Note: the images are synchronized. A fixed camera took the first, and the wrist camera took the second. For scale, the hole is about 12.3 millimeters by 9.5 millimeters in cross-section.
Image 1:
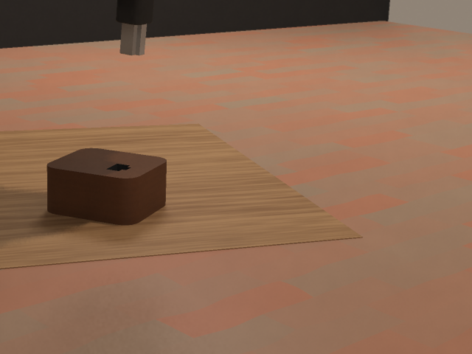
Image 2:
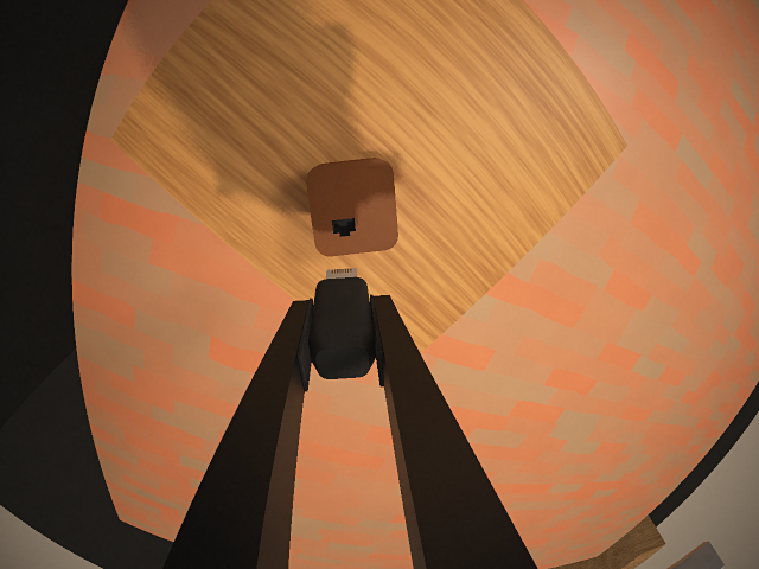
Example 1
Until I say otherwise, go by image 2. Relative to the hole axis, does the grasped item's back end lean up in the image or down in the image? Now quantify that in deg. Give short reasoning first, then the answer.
Leading end at (342, 276)
50 mm back along its center line: (342, 356)
If it were straight, that would be at (339, 346)
The difference has a component of 10.1 px down in the image
At about 3.2 px/mm, that's 10.1 / 3.2 = 3.2 mm
Its back end leans asin(3.2 / 50) = 4° that way, so its leading end points up in the image
=> down, 4 deg
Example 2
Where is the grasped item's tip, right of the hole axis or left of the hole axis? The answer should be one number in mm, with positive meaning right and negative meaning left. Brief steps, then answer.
Leading end at (342, 276), hole at (343, 225)
Gap along the axis ≈ 57.9 mm
Pushed straight in, it lands at (344, 238)
Its miss has a component of 0.2 px right
Scale that way ≈ 1.84 px/mm
Offset = 0.2 / 1.84 = 0.1 mm
=> 0.1
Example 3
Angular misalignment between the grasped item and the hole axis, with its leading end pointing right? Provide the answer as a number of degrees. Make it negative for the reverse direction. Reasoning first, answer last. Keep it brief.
Leading end at (342, 276)
50 mm back along its center line: (342, 356)
If it were straight, that would be at (339, 346)
The difference has a component of 3.0 px right
At about 3.85 px/mm, that's 3.0 / 3.85 = 0.8 mm
Its back end leans asin(0.8 / 50) = 1° that way, so its leading end points left
=> -1
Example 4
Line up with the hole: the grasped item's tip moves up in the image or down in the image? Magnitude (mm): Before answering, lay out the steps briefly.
Leading end at (342, 276), hole at (343, 225)
Gap along the axis ≈ 57.9 mm
Pushed straight in, it lands at (344, 238)
Its miss has a component of 12.2 px down in the image
Scale that way ≈ 1.78 px/mm
Offset = 12.2 / 1.78 = 6.9 mm
=> up, 6.9 mm
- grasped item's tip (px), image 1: (131, 53)
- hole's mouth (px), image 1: (118, 167)
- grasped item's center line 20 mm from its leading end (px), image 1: (135, 11)
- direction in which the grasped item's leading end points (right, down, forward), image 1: [-0.11, 0.95, 0.28]
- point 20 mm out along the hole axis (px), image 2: (343, 235)
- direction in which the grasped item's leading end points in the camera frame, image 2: [-0.10, -0.44, 0.89]
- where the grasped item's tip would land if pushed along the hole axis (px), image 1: (129, 169)
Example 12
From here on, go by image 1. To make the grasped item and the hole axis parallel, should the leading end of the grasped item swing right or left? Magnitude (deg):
right, 4 deg
